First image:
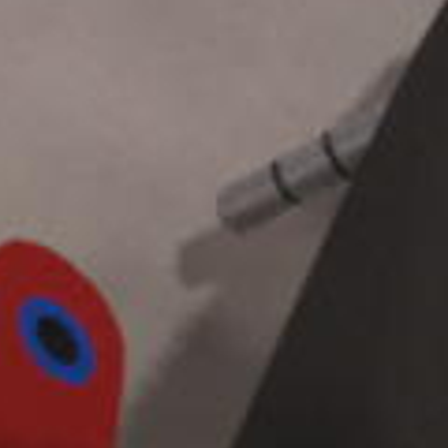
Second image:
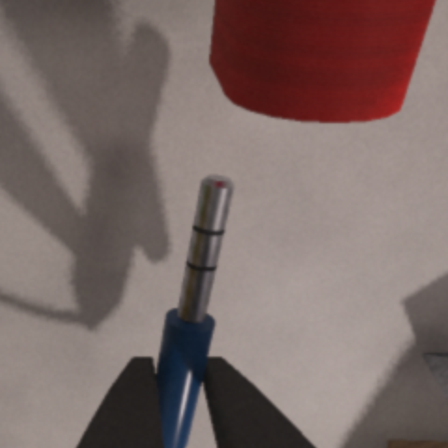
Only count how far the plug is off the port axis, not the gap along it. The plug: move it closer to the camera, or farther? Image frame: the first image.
Closer
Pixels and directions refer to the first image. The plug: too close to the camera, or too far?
Too far
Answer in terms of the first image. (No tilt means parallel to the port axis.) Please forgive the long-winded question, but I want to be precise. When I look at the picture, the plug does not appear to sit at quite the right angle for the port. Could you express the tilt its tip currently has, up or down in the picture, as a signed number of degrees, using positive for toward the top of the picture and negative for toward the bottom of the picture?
+9°
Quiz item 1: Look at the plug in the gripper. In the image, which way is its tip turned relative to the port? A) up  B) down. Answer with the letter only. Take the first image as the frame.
A
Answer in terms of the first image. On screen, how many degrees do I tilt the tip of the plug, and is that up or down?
9°, down
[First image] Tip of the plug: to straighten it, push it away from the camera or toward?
Toward
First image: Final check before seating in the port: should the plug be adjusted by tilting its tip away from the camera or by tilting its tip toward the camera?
It should be adjusted by tilting its tip 4° toward the camera.
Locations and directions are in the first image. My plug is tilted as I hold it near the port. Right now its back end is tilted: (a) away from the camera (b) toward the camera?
b
